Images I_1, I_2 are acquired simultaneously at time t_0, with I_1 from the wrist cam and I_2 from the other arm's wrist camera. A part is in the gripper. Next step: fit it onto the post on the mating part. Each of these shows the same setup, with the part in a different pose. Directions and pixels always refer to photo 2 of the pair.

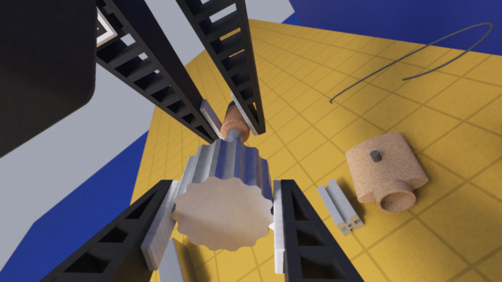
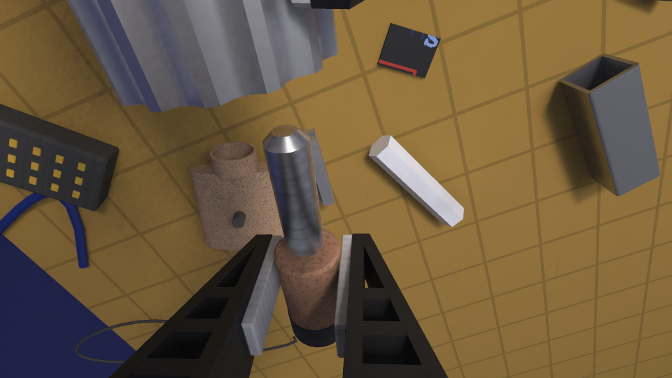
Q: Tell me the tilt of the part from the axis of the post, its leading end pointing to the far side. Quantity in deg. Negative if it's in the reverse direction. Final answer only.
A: -2
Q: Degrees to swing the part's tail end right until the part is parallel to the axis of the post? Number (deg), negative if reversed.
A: +3
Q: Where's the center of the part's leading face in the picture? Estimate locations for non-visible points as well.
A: (231, 63)
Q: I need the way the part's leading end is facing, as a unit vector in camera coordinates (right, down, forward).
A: [0.14, 0.79, 0.59]

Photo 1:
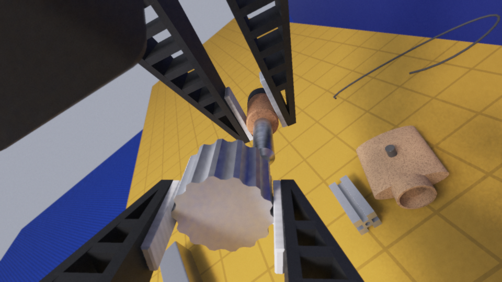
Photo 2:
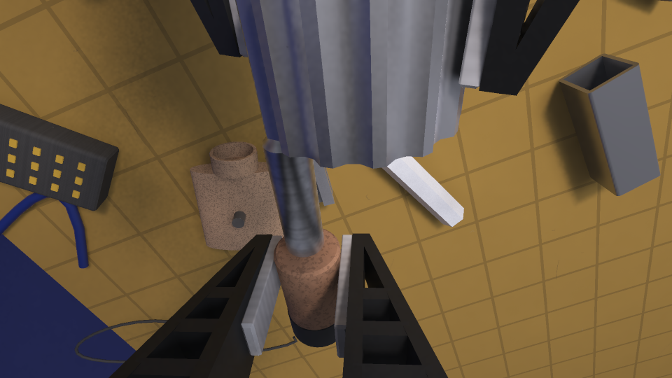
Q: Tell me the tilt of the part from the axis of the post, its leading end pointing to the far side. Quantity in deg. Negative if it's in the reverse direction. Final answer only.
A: 0
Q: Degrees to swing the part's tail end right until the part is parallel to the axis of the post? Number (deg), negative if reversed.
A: 0
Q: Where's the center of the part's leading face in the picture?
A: (360, 113)
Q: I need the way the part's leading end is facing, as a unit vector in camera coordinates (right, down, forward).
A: [0.08, 0.78, 0.62]

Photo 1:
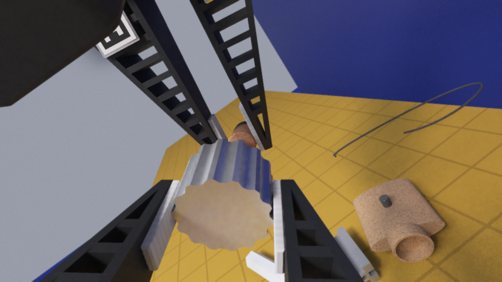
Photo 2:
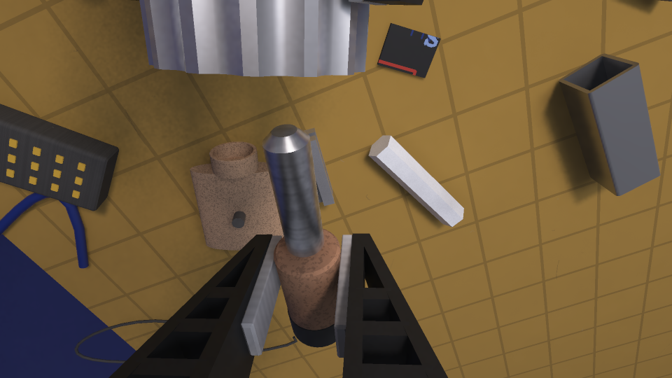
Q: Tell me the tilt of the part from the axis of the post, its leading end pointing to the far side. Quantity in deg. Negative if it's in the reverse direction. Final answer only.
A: -14
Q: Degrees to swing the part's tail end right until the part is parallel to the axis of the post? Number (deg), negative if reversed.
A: -10
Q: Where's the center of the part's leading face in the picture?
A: (262, 66)
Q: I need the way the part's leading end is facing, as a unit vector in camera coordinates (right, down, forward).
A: [-0.04, 0.92, 0.38]

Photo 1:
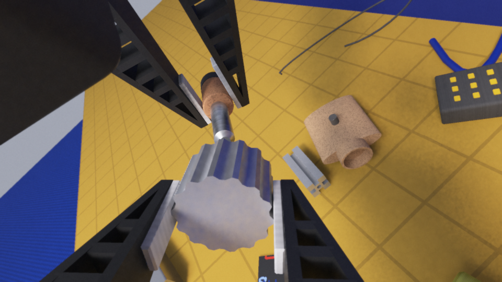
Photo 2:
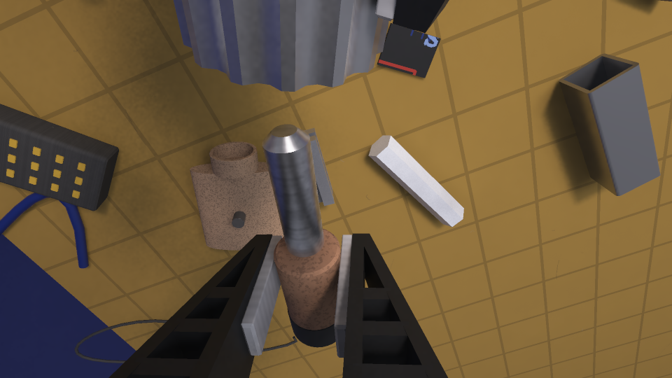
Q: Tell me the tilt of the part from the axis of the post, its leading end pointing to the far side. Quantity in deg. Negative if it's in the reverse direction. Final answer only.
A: +12
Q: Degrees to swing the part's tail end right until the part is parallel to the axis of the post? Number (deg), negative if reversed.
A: -8
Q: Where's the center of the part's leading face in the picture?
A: (286, 34)
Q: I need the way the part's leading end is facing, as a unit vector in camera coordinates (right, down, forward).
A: [-0.09, 0.65, 0.75]

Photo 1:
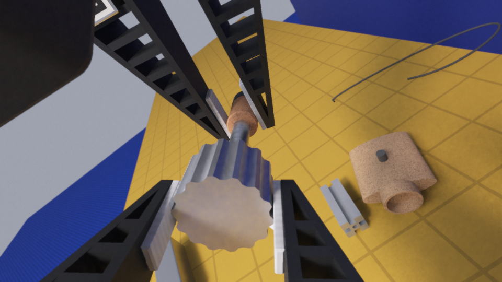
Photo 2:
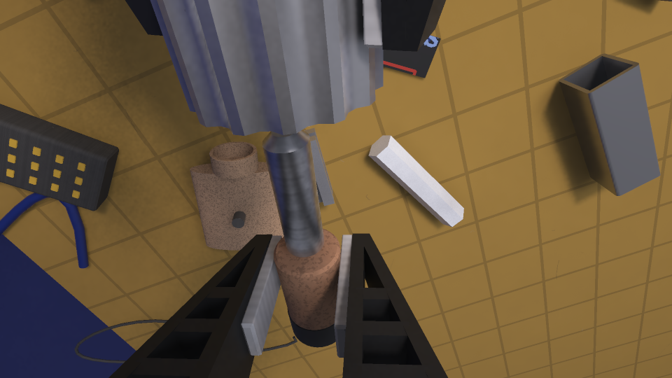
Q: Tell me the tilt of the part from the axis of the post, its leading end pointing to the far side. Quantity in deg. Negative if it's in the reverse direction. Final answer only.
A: 0
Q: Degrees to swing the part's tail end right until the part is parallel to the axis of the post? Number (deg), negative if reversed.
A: 0
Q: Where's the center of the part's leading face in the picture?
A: (287, 87)
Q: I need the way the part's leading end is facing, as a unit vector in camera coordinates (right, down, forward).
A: [0.08, 0.78, 0.62]
